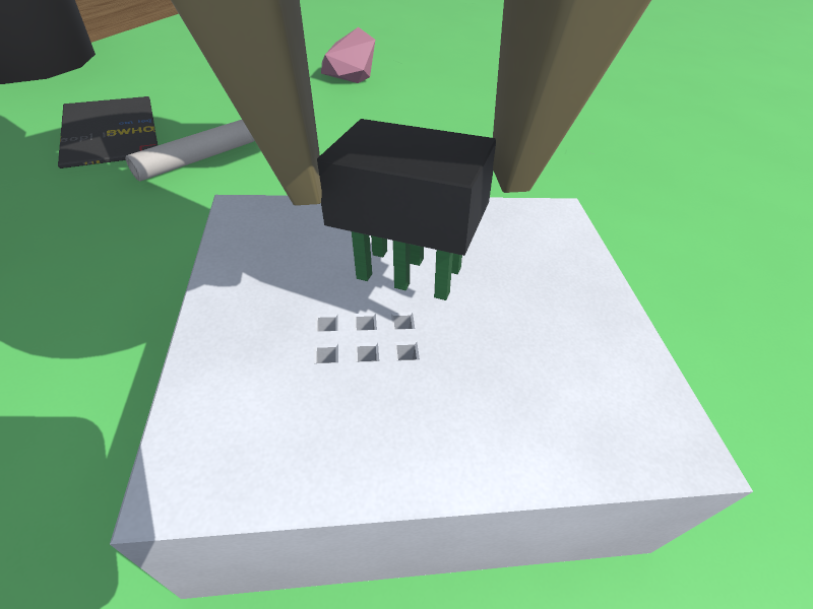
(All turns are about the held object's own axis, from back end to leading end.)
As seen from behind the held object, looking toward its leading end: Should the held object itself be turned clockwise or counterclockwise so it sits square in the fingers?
counterclockwise
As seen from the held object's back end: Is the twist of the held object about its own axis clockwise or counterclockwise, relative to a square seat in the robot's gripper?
clockwise
